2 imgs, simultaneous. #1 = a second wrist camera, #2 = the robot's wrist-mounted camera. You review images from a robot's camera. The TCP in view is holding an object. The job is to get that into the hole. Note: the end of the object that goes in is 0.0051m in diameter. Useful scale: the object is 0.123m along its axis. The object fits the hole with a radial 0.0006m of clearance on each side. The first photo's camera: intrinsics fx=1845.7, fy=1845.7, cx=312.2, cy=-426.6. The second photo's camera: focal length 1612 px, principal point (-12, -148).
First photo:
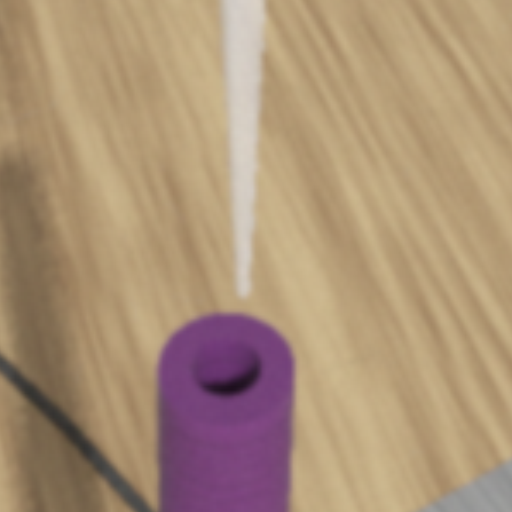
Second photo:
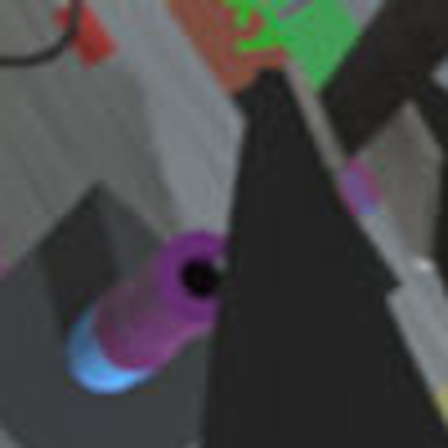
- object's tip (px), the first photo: (242, 293)
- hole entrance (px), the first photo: (226, 367)
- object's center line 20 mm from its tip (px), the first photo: (242, 110)
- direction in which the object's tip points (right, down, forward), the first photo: [-0.01, 0.92, 0.39]
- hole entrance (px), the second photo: (202, 276)
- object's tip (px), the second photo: (221, 263)
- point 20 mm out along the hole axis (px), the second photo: (227, 257)
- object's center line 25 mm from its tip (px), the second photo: (253, 225)
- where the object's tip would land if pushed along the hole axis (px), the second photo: (211, 271)
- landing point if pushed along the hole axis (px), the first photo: (240, 361)

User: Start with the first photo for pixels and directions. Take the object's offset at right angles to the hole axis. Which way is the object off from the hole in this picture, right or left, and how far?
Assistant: Right, 1.3 mm

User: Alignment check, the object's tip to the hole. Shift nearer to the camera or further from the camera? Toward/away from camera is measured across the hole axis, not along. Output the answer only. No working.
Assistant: nearer

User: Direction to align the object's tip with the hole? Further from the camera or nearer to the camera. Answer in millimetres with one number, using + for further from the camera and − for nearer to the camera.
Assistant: -0.7

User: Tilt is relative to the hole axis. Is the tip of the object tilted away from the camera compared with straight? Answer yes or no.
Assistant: no

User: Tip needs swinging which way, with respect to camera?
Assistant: Away from the camera.

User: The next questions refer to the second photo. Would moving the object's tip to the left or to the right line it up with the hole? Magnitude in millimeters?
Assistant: left, 1.3 mm

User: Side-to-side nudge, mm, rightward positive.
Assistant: -1.3 mm
